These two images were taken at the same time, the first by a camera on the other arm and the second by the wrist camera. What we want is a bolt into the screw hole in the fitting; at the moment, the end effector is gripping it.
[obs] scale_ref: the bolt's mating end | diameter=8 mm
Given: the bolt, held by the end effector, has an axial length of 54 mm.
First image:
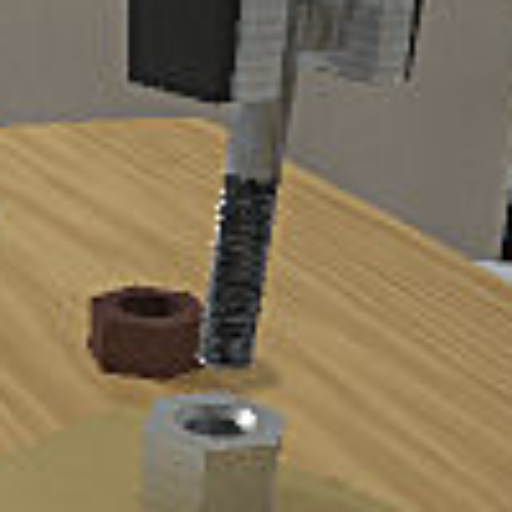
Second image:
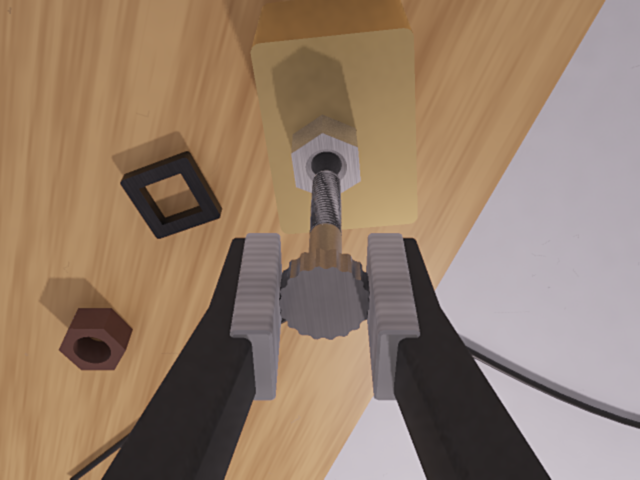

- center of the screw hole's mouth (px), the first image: (215, 420)
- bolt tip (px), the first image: (224, 360)
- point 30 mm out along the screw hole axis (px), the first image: (234, 220)
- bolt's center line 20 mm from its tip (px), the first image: (244, 227)
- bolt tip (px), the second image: (326, 182)
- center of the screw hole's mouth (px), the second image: (326, 167)
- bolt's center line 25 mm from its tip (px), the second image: (325, 230)
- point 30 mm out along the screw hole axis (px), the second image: (327, 226)
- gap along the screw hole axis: 9.3 mm
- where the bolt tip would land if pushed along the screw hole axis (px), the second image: (326, 166)
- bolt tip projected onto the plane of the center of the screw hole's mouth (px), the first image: (218, 420)

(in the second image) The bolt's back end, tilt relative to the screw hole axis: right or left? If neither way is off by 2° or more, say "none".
none
